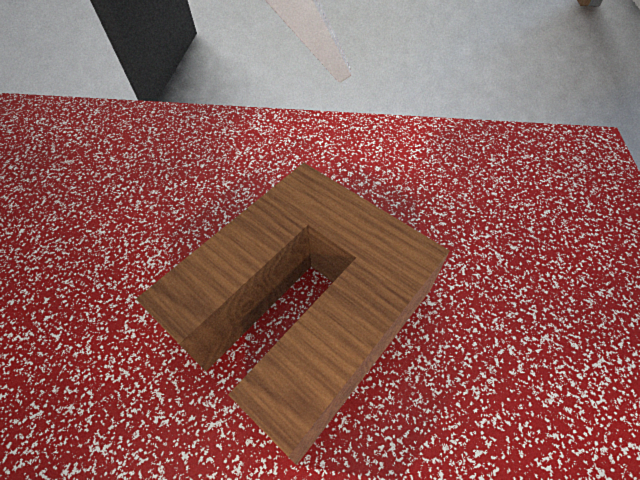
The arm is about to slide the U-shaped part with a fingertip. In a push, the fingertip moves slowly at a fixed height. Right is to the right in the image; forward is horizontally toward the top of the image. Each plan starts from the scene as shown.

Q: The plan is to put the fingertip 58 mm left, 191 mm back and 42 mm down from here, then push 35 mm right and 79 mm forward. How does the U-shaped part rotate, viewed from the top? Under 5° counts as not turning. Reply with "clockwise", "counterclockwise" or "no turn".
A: no turn

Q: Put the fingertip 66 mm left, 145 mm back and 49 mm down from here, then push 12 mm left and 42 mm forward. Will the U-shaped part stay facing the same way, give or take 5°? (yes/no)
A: no

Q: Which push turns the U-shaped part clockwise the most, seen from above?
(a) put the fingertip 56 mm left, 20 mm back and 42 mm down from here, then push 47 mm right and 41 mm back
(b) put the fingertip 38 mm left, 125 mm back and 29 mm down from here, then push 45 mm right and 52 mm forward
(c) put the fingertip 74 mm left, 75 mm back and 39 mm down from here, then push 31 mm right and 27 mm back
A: (a)

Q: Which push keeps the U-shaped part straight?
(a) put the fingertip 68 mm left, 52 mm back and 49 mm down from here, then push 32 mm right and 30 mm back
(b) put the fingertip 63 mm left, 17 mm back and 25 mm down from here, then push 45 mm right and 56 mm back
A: (a)

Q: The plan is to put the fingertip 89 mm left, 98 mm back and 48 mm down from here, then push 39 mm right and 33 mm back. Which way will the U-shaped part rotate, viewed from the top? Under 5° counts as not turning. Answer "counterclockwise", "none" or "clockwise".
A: counterclockwise
